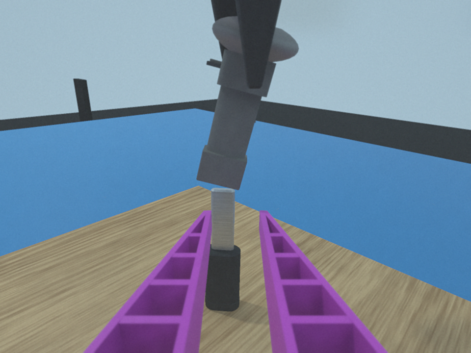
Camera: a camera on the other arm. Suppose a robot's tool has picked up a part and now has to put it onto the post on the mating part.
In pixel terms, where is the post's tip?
[222, 188]
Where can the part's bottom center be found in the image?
[218, 181]
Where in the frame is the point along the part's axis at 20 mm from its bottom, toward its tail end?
[230, 135]
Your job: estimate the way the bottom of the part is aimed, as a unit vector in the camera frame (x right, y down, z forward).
[-0.25, 0.90, 0.36]
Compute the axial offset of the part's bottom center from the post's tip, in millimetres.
13
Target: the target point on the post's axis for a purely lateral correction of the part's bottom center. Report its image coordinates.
[223, 164]
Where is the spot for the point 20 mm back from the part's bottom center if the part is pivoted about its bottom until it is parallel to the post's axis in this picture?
[218, 133]
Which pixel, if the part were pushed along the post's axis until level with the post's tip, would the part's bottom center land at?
[218, 209]
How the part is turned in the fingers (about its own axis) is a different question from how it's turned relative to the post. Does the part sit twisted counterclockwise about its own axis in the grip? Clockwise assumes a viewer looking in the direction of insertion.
no
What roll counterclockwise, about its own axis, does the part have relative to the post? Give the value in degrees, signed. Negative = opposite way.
3.3
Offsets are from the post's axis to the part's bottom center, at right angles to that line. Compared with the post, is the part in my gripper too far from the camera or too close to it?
It's too close to the camera.
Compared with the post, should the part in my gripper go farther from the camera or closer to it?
It should go farther from the camera.
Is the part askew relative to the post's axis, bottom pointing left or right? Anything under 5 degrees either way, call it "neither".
left
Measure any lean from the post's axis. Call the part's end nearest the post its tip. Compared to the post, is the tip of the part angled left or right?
Left.
